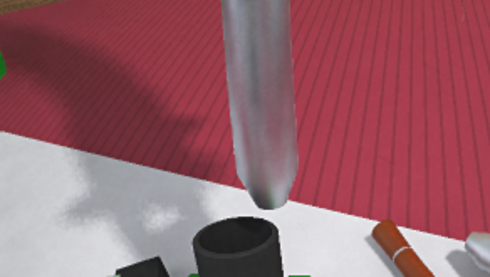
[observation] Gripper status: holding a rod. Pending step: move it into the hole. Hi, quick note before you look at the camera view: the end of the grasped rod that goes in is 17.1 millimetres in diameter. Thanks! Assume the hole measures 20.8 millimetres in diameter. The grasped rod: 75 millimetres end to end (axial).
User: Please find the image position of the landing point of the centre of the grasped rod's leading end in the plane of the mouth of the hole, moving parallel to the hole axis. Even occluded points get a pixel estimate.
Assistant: [273, 223]
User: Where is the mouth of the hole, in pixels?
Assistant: [235, 235]
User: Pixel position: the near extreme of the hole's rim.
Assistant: [236, 252]
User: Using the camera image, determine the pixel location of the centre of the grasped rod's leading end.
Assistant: [271, 203]
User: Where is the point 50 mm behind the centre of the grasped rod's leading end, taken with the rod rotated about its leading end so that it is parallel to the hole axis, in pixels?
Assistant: [256, 20]
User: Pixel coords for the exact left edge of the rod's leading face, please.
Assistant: [256, 205]
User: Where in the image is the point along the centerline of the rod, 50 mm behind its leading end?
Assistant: [256, 20]
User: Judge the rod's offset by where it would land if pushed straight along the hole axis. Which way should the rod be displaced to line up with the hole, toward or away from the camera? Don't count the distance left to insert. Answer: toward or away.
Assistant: toward
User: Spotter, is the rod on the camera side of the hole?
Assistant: No
